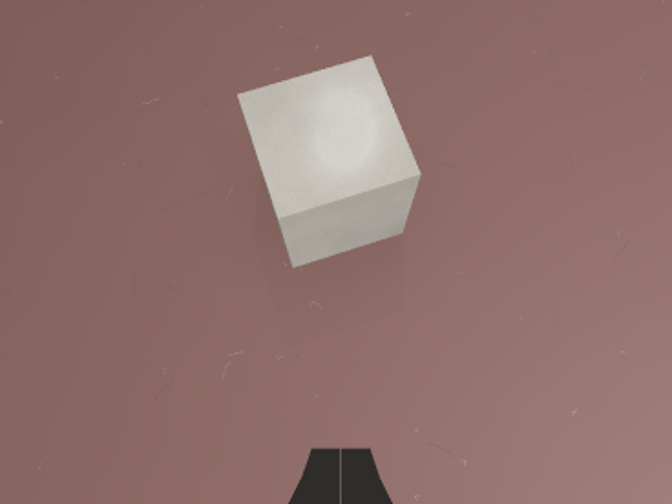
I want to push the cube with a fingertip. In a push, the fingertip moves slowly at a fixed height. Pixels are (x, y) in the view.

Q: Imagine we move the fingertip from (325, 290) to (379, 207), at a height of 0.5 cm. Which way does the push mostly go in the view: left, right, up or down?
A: up

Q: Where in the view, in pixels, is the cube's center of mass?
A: (328, 171)

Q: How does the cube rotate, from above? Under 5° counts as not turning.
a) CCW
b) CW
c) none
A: a
